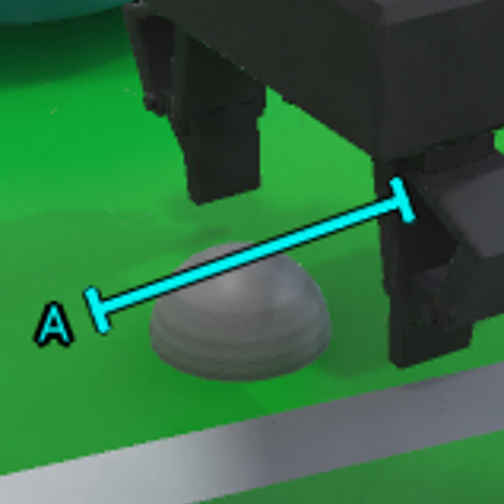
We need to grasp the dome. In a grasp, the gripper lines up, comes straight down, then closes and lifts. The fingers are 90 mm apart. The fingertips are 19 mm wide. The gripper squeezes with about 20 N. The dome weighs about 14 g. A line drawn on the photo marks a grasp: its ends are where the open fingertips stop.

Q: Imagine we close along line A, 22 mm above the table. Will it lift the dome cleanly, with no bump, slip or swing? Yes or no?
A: No
